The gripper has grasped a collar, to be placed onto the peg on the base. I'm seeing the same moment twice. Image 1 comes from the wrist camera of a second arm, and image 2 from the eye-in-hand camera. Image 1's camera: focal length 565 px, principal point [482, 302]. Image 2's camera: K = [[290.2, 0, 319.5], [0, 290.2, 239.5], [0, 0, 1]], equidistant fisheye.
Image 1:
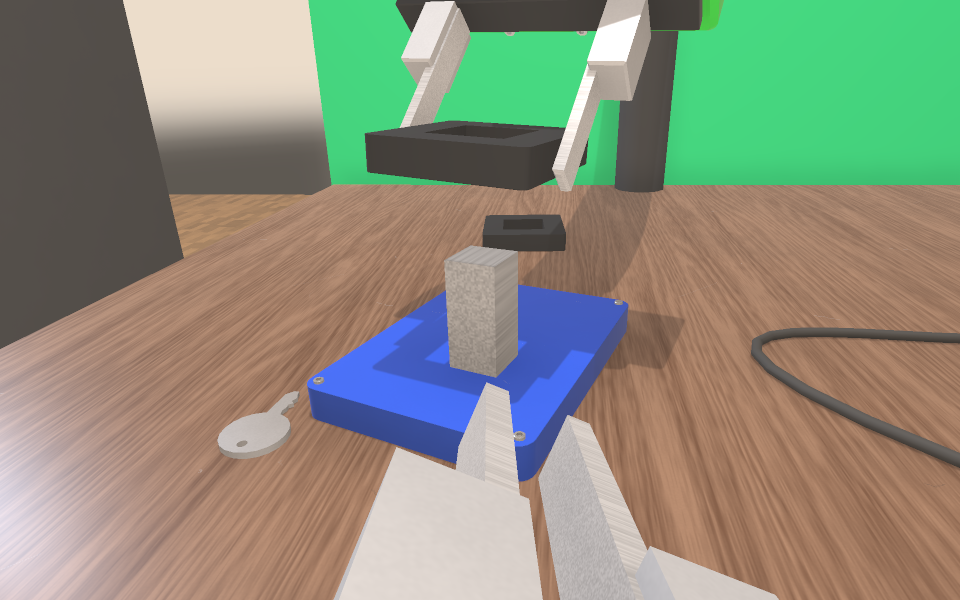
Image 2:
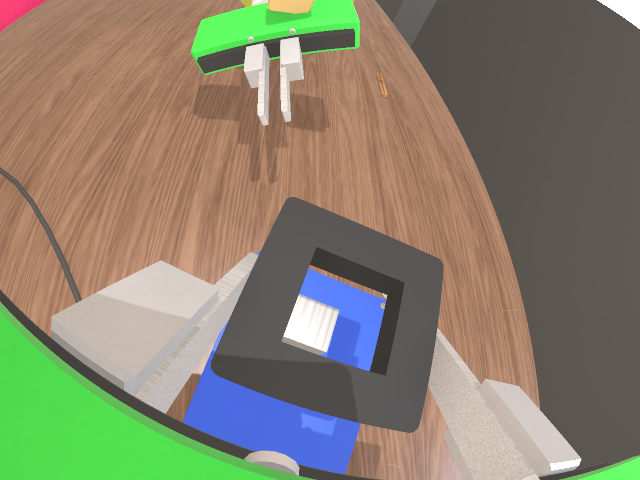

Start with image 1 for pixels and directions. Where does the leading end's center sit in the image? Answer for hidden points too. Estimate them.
[482, 167]
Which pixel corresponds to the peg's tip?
[481, 255]
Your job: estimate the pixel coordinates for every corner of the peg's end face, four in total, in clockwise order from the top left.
[444, 260], [470, 245], [517, 251], [494, 267]
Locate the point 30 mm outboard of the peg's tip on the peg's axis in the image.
[479, 180]
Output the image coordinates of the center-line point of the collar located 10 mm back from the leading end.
[483, 141]
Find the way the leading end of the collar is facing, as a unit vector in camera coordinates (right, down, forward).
[-0.02, 0.92, 0.39]
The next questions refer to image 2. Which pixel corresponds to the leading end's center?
[336, 320]
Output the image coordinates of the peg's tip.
[311, 322]
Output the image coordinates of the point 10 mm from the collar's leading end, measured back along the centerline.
[346, 313]
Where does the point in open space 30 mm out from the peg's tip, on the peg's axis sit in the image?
[333, 304]
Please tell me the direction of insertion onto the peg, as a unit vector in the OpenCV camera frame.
[-0.29, 0.47, 0.83]
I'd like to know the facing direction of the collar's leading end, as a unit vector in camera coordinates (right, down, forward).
[-0.25, 0.48, 0.84]
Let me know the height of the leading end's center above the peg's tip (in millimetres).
34
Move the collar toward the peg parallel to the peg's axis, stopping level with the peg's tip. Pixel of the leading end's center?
[311, 336]
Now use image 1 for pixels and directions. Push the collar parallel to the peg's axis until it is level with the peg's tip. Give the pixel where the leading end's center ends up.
[484, 250]
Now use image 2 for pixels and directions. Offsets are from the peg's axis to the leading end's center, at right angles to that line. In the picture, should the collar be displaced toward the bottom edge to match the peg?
No
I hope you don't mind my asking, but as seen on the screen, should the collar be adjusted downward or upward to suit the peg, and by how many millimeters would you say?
Upward, 7 mm
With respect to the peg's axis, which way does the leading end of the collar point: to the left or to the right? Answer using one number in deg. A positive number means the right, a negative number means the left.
2
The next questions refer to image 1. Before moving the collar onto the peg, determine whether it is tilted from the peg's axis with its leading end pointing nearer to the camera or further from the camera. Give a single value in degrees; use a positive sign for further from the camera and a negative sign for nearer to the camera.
1
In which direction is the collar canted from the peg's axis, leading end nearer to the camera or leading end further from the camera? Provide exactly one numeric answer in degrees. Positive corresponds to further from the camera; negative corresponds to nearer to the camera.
1
